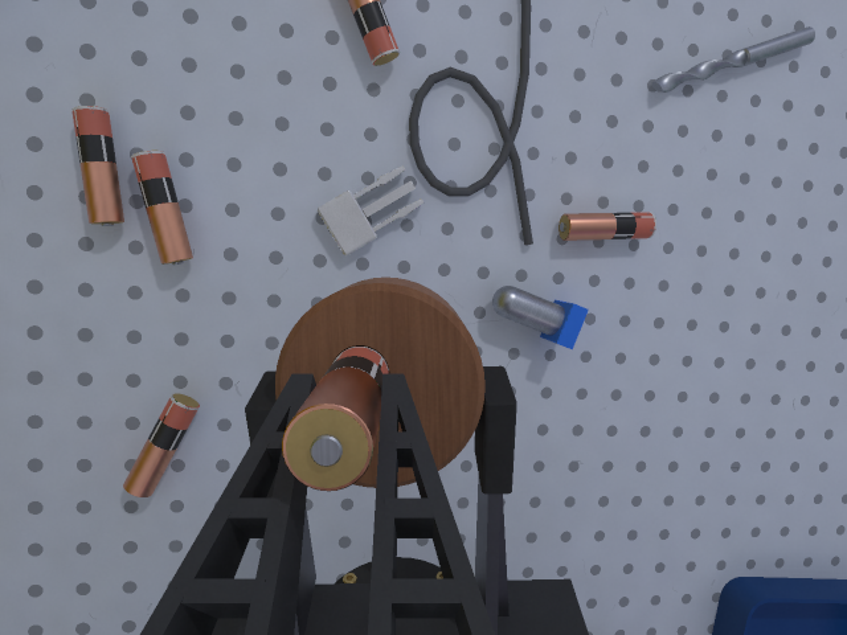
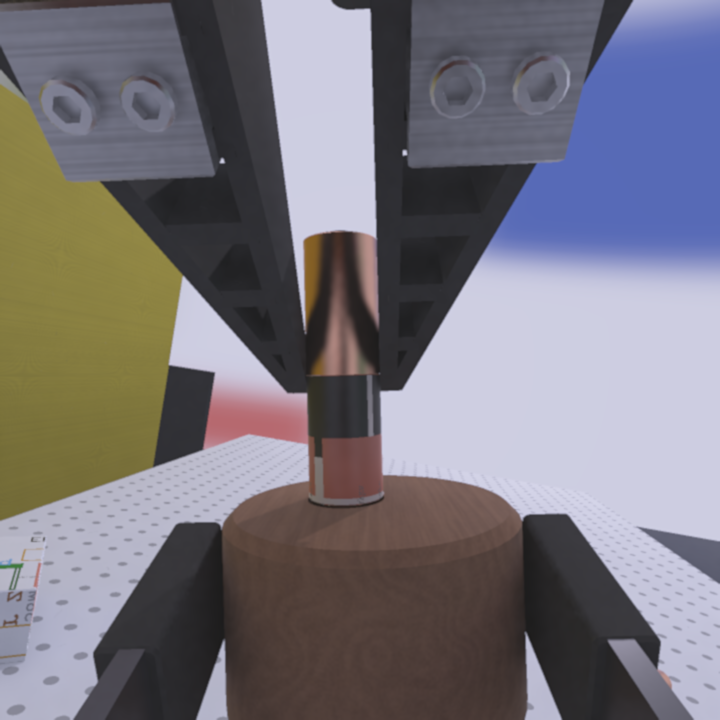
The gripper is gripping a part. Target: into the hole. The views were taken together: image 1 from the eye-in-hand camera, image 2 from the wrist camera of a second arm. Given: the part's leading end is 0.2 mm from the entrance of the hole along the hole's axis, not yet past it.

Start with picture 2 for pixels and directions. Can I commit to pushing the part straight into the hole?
Yes. It's lined up and straight, so guide it straight in.
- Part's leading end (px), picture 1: [360, 374]
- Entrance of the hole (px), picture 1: [360, 374]
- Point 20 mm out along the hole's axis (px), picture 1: [350, 396]
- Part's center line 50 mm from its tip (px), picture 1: [327, 448]
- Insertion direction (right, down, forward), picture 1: [0.00, -0.12, 0.99]
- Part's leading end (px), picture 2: [346, 497]
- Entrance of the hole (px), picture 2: [346, 498]
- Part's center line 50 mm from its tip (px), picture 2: [339, 239]
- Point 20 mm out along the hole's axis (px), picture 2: [343, 394]
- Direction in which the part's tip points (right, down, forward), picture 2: [0.03, 1.00, -0.02]
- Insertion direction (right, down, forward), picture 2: [0.03, 1.00, -0.02]
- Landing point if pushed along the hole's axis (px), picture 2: [346, 497]
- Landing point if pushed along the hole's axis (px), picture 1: [360, 374]
